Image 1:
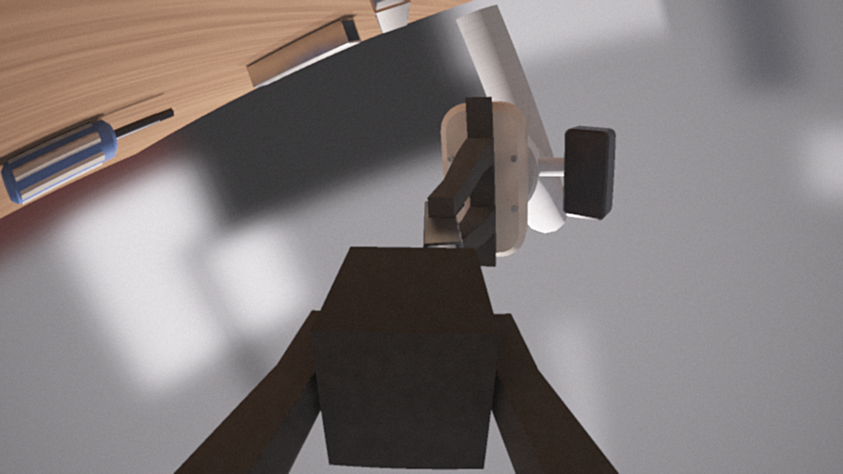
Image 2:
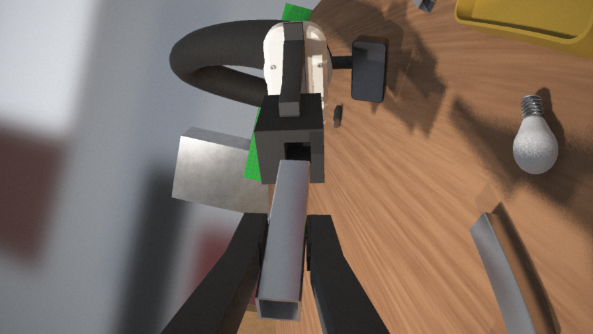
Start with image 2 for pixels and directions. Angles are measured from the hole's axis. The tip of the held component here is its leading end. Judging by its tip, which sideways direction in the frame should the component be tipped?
Left
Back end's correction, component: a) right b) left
a
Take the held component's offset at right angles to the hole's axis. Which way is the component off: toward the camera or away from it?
Toward the camera, 7 mm.
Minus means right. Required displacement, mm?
-1 mm
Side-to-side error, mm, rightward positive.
-1 mm
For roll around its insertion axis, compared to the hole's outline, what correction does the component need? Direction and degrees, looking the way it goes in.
Counterclockwise 4.2°
